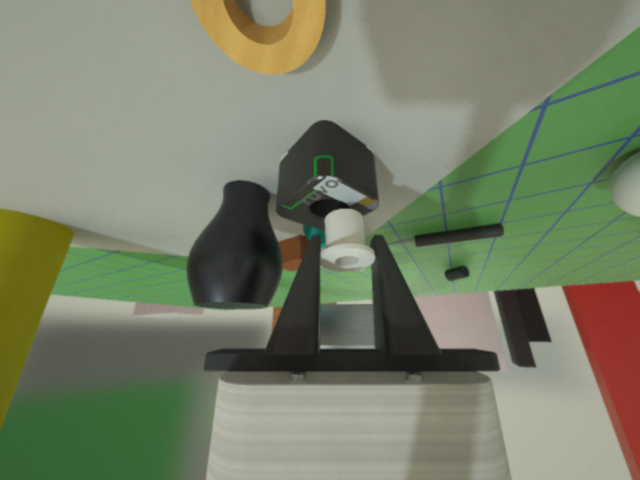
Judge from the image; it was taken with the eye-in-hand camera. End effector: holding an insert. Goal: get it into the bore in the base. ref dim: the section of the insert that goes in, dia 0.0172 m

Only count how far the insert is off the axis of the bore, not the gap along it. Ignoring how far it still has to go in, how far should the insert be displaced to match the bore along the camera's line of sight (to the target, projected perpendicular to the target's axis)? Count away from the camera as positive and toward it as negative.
+2.8 mm
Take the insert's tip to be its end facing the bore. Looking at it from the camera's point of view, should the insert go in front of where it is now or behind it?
behind
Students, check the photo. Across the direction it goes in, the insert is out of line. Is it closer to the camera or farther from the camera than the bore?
Closer
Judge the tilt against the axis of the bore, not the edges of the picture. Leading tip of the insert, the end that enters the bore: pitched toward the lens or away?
Away
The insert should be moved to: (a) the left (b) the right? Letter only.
a
